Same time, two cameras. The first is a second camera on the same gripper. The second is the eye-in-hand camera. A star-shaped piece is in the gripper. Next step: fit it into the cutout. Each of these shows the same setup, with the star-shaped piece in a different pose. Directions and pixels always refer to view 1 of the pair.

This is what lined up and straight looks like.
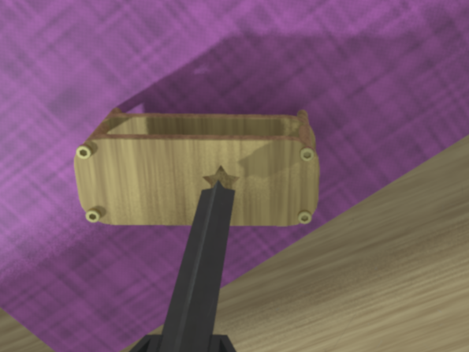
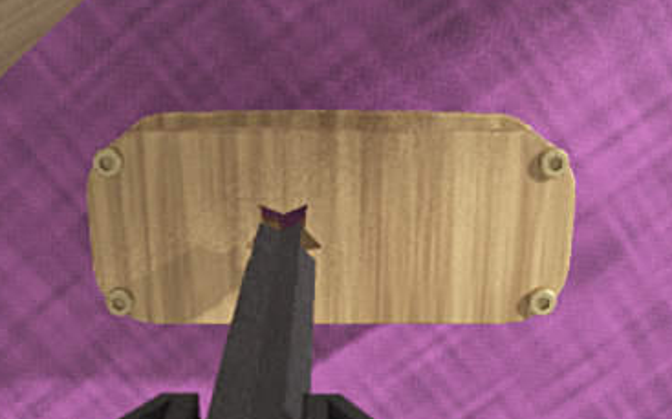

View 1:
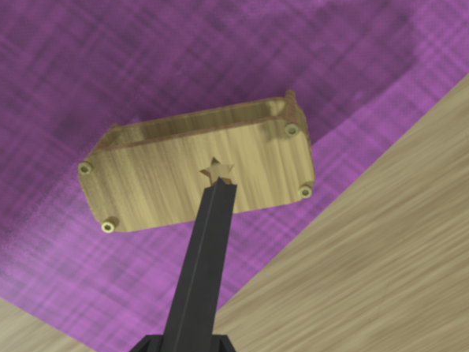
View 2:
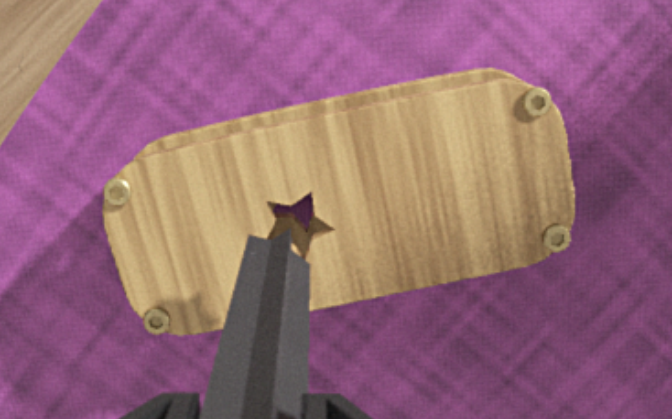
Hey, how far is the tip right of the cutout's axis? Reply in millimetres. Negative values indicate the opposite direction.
3.1
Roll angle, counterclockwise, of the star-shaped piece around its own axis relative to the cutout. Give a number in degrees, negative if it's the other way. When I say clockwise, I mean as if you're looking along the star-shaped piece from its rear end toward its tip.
-4
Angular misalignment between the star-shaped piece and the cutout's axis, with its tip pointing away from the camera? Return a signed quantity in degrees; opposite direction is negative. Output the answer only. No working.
-1
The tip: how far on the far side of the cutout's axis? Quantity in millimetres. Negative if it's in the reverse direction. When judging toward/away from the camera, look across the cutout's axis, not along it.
-2.5
